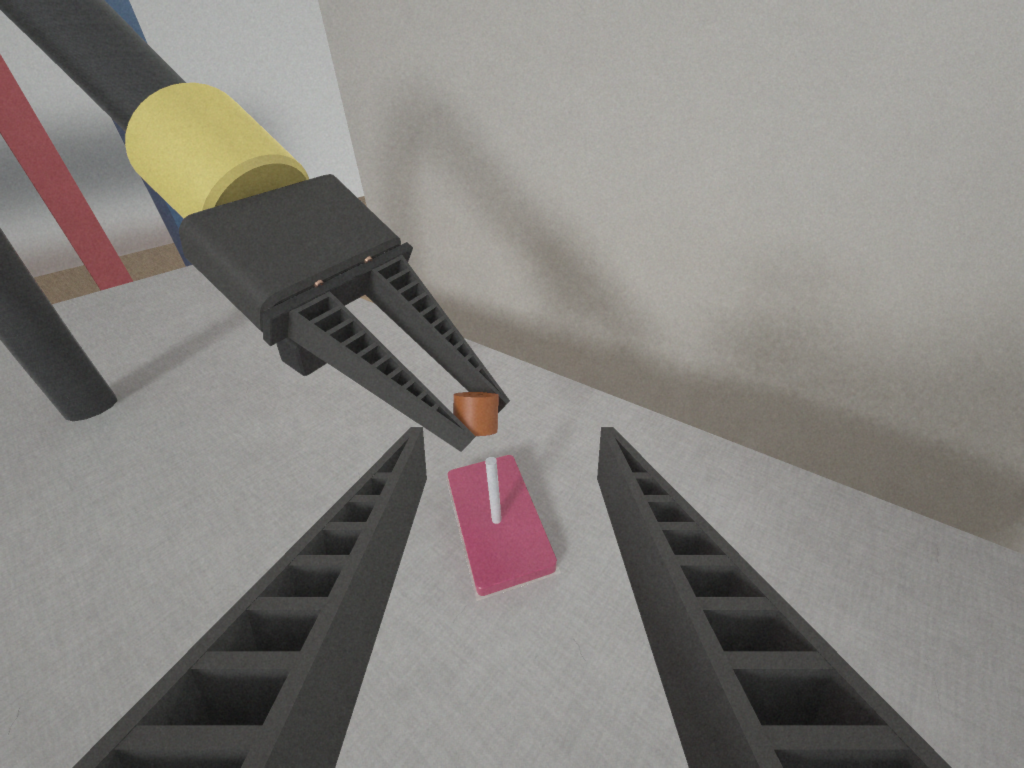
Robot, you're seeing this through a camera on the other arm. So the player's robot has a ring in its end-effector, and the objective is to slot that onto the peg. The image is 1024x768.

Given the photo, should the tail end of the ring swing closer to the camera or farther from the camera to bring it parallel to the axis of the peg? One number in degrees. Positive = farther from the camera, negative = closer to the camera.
-33
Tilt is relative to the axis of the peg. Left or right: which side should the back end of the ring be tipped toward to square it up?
Left
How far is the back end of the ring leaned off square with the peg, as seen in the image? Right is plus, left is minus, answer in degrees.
7°
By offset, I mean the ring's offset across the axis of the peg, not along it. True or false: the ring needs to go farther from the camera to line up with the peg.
False
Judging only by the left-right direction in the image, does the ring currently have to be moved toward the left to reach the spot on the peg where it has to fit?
No
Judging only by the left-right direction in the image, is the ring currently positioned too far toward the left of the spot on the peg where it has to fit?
Yes
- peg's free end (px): (490, 460)
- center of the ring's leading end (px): (475, 431)
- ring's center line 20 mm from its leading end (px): (476, 396)
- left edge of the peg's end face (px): (485, 461)
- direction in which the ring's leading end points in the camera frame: [-0.02, 1.00, 0.10]
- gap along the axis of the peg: 22.8 mm
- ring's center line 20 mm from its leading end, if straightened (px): (472, 405)
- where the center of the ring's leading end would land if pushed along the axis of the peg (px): (478, 458)
